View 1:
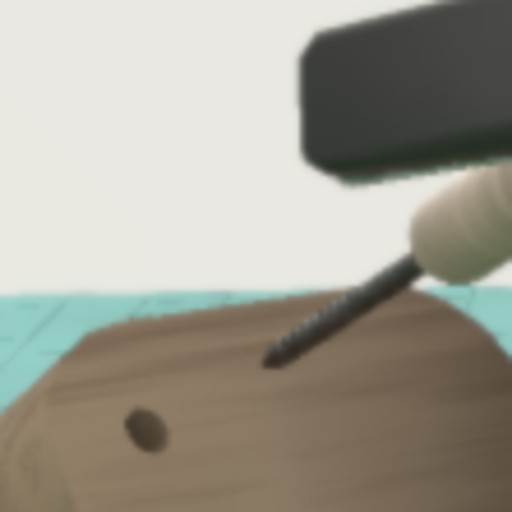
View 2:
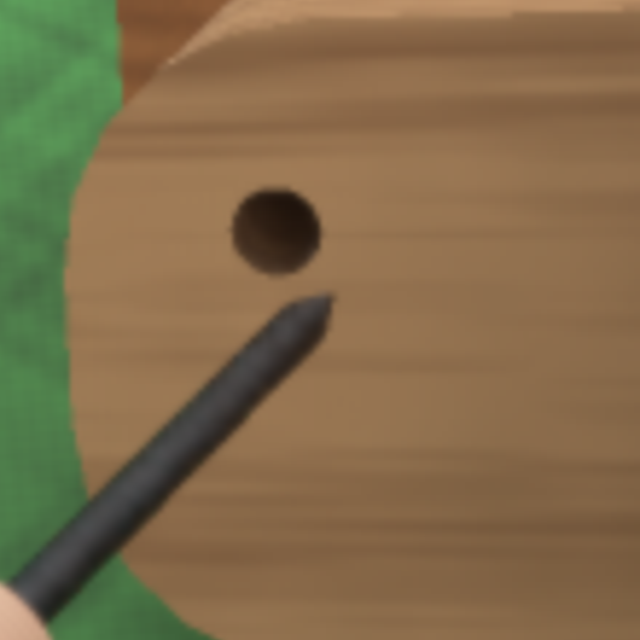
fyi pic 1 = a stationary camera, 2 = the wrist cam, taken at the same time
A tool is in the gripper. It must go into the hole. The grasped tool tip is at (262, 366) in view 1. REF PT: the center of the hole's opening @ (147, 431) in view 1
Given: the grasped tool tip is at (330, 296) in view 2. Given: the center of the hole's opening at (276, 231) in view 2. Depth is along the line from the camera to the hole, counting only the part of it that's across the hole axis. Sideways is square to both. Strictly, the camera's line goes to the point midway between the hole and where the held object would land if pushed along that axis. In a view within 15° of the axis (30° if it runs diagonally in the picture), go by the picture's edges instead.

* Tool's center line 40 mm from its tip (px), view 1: (495, 212)
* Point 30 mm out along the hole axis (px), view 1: (372, 231)
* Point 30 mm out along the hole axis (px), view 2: (194, 370)
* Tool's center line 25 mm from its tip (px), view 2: (78, 551)
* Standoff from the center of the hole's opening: 11.0 mm
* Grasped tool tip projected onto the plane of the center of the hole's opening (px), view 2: (351, 249)
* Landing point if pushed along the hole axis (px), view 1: (183, 435)
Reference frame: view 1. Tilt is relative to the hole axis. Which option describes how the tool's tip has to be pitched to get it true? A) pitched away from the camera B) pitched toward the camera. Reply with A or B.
B
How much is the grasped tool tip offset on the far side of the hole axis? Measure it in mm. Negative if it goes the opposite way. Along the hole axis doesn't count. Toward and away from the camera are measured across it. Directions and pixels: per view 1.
2.6
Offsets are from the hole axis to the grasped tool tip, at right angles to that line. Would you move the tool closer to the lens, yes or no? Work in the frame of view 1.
Yes
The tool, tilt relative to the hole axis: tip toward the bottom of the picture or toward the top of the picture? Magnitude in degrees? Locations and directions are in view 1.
Up, 3°
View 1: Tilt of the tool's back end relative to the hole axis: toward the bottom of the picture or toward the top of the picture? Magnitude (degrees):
Down, 3°
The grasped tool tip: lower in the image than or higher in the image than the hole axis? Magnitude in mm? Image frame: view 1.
Lower, 2.1 mm
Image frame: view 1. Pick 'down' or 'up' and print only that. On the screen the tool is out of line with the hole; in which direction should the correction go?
up
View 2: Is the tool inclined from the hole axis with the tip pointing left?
No
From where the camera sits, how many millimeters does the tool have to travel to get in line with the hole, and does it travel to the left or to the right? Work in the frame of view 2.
3.3 mm, to the left
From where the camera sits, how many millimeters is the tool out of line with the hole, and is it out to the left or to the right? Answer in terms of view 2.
3.3 mm, to the right
